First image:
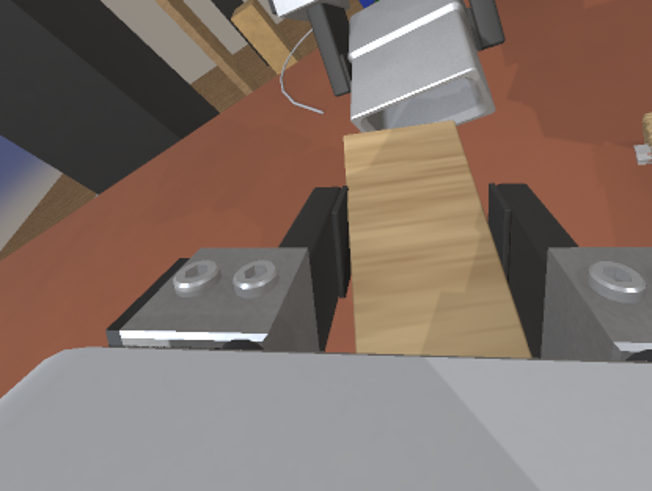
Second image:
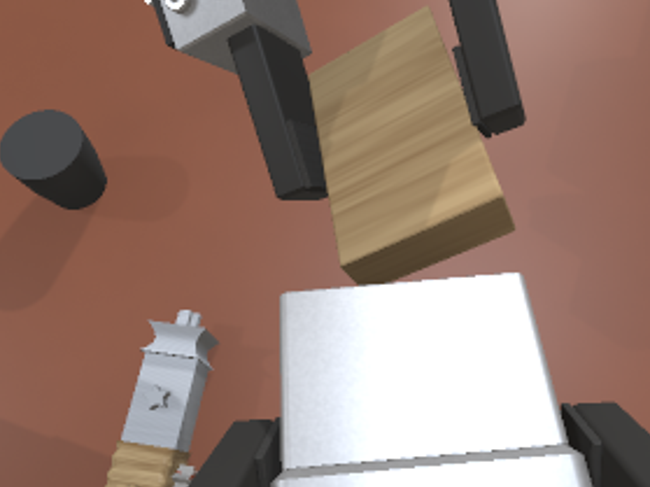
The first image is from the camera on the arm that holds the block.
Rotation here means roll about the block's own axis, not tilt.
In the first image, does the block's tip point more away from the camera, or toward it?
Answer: Away

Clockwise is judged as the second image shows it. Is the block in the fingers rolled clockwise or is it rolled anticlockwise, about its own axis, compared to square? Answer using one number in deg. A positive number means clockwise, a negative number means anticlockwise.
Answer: 0
